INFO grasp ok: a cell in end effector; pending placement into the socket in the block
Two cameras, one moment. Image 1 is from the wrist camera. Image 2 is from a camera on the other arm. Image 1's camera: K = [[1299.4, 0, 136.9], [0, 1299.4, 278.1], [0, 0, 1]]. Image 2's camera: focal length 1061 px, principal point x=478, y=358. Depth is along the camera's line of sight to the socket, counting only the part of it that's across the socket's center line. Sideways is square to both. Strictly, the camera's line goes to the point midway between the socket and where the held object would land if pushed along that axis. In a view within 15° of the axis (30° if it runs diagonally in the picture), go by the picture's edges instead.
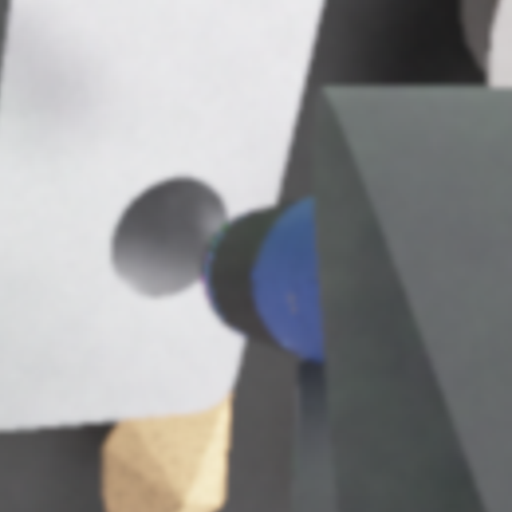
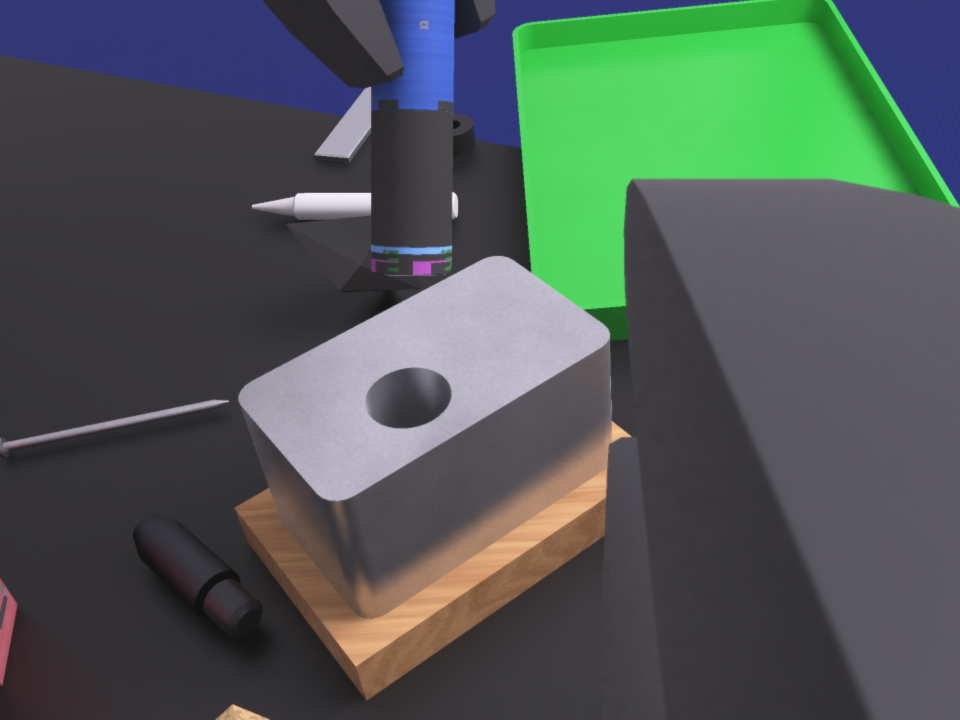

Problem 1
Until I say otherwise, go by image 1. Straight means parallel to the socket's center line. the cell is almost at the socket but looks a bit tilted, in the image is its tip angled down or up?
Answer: its tip is angled down.
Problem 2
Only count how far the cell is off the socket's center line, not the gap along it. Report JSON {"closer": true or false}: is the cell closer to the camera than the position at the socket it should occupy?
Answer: {"closer": true}
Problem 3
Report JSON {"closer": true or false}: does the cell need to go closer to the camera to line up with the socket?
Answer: {"closer": false}
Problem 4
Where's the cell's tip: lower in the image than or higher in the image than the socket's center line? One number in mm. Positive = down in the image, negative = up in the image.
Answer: -5.1
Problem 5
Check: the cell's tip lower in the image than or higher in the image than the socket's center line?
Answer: Higher
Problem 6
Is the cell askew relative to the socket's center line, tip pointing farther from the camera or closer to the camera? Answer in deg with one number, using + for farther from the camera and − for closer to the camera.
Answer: 32
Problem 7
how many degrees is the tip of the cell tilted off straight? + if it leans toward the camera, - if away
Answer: -32°
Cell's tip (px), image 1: x=267, y=274
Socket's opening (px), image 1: x=170, y=238
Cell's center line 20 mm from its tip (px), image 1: x=302, y=276
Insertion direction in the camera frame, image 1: [-0.43, -0.43, 0.80]
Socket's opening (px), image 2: x=408, y=397
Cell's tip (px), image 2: x=411, y=272
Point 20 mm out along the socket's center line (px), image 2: x=395, y=335
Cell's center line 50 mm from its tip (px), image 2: x=412, y=45
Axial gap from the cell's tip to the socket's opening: 31.7 mm
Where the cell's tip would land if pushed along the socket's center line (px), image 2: x=429, y=374
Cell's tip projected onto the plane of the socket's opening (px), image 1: x=162, y=187
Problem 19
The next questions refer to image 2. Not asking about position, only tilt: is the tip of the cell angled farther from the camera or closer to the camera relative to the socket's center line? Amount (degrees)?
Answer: Closer, 31 degrees
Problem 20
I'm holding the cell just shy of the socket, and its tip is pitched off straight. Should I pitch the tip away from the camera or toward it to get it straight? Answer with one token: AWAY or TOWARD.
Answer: AWAY
